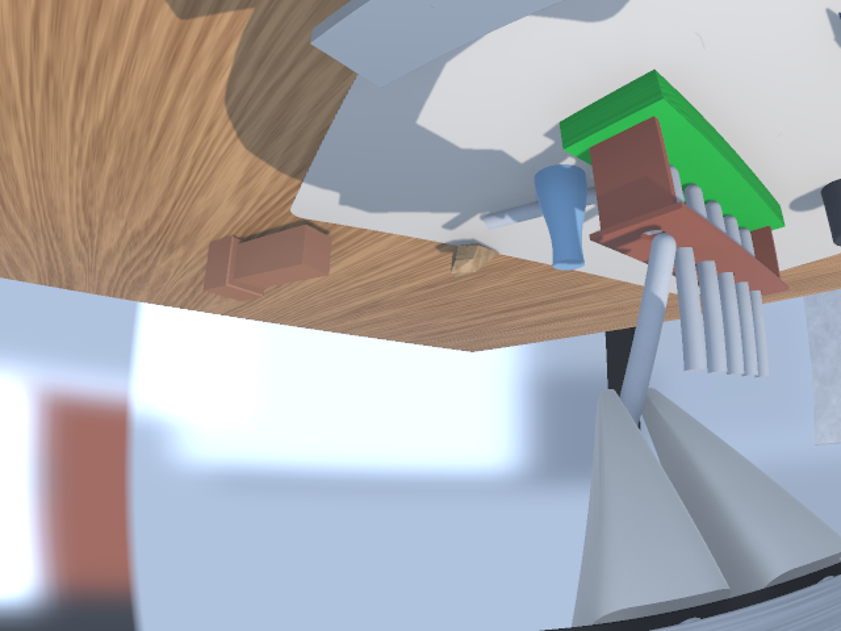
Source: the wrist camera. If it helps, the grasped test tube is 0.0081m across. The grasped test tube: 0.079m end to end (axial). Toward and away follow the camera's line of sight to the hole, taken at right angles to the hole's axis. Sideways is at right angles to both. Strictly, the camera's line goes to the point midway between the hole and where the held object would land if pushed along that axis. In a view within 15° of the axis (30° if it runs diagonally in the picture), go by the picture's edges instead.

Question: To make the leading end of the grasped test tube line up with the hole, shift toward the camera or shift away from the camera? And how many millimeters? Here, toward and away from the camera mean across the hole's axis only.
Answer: Away, 9 mm
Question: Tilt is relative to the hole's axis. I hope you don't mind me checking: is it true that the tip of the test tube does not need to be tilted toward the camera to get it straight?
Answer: Yes
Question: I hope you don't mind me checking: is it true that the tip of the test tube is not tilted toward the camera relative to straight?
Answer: No
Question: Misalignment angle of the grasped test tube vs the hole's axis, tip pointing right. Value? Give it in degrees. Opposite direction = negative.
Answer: +17
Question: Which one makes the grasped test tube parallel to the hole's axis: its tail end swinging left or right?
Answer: Right
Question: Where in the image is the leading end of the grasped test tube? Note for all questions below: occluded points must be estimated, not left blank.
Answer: (665, 233)
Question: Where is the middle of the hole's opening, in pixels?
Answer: (653, 235)
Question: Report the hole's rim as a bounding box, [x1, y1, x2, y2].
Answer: [640, 230, 666, 240]
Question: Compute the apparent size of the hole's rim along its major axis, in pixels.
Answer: 26 px
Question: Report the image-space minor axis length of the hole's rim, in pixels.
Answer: 10 px
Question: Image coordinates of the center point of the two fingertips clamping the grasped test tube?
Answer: (625, 395)
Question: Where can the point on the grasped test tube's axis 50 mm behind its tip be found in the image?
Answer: (633, 392)
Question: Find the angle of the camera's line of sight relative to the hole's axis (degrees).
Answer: 69 degrees
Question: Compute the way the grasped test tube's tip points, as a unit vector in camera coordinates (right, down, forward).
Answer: [0.21, -0.98, -0.03]
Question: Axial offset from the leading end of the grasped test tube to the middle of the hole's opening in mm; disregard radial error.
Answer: 3 mm
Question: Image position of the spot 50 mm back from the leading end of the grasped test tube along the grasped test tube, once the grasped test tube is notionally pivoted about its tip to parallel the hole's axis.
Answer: (681, 396)
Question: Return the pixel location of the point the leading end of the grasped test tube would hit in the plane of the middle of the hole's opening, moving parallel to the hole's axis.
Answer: (664, 223)
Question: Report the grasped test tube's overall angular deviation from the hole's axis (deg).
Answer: 19 degrees
